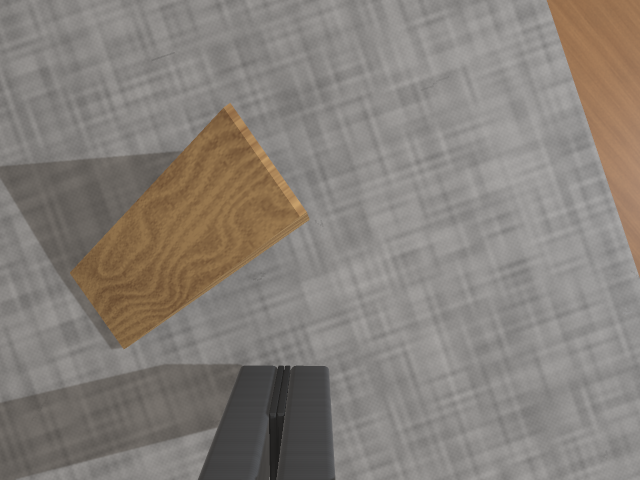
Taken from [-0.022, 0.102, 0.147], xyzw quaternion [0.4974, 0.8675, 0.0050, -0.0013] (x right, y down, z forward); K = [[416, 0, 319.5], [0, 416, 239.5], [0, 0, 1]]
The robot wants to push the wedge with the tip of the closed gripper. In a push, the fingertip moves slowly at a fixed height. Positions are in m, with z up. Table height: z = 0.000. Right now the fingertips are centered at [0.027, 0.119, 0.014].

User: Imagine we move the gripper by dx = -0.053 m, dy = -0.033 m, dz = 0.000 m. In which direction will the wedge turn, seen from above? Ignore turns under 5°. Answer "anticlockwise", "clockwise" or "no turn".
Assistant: anticlockwise

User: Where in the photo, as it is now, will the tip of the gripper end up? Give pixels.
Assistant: [277, 197]

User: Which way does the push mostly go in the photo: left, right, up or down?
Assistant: up

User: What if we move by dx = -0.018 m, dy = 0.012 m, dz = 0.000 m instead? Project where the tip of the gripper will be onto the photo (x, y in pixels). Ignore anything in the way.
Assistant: [344, 364]
